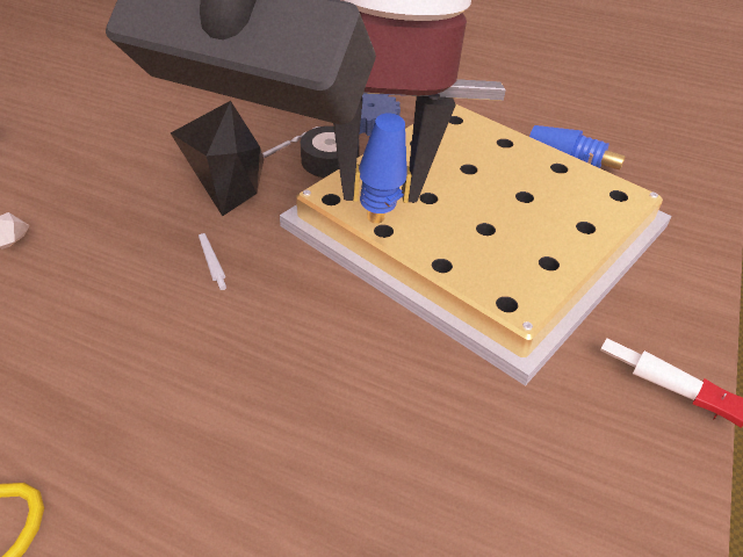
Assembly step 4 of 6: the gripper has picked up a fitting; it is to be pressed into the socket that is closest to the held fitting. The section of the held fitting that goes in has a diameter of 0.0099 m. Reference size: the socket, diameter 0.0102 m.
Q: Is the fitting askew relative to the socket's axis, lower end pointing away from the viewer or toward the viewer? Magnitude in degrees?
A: away, 6°

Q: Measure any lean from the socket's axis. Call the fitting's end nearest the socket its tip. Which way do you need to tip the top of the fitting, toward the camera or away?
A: away

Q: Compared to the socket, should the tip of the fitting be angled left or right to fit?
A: Right.
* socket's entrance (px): [383, 231]
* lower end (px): [375, 217]
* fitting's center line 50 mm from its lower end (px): [386, 145]
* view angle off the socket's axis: 49°
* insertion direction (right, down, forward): [-0.03, 0.71, 0.70]
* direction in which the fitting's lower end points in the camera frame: [-0.10, 0.62, 0.78]
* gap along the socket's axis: 0.97 cm
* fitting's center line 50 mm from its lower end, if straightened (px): [379, 137]
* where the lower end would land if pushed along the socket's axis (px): [375, 230]
